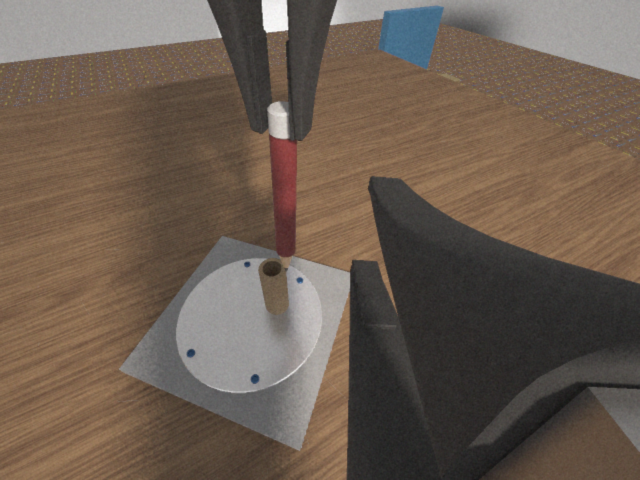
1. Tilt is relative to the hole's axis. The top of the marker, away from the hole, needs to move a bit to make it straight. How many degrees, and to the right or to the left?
2.0° to the left

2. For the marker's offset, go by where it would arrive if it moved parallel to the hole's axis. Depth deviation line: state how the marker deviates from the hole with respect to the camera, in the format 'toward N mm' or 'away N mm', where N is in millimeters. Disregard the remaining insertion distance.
toward 6.6 mm

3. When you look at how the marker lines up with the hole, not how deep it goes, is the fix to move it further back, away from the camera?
Yes

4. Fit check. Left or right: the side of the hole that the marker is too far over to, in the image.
Right

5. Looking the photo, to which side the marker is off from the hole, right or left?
Right

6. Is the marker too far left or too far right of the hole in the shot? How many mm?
Right, 10.0 mm
